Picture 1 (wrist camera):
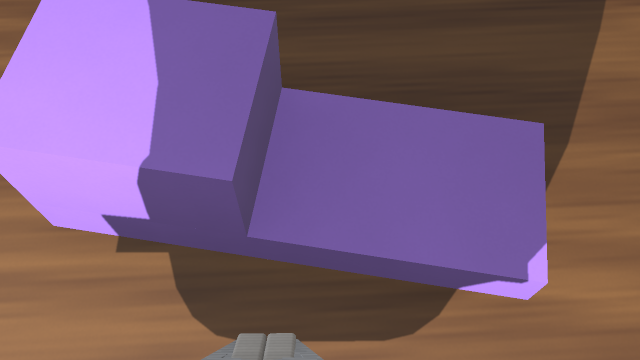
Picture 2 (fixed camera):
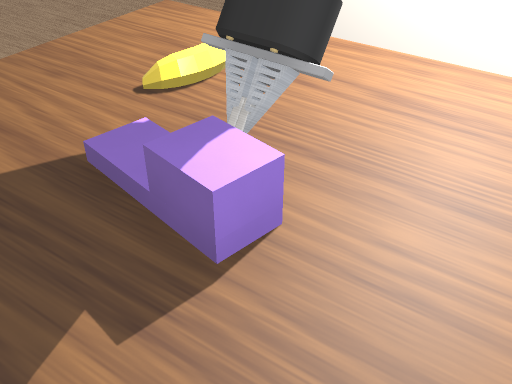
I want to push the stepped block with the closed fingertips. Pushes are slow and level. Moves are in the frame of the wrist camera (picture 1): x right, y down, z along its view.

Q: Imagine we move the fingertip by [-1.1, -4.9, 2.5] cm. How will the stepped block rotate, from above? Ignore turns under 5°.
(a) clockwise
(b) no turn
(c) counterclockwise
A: b
